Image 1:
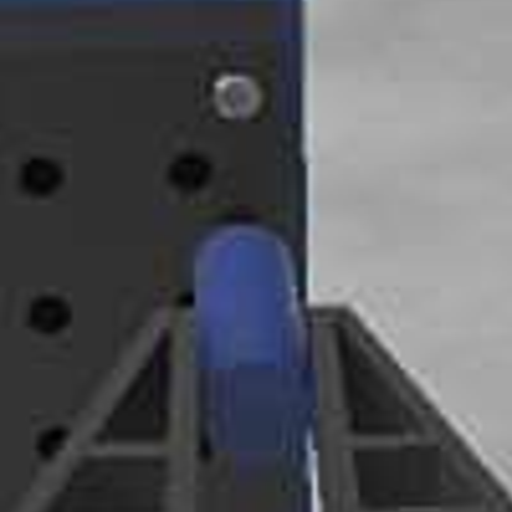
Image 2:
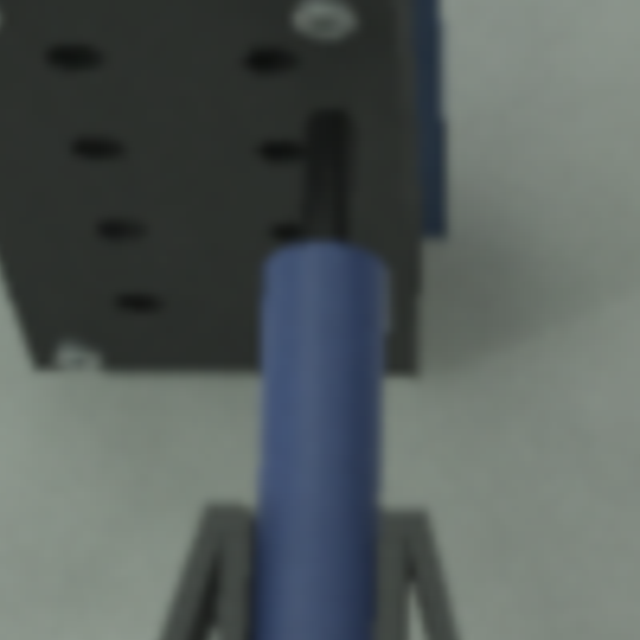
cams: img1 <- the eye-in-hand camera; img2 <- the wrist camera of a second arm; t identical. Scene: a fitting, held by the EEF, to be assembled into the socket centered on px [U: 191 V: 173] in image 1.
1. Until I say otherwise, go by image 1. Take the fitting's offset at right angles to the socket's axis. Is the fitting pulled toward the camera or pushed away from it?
pushed
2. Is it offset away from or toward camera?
Away
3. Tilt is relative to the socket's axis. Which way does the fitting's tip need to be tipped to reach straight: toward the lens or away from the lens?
Toward the lens, by 2°.
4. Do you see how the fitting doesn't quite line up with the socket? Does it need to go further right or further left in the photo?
It needs to go further left.
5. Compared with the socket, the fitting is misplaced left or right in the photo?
Right
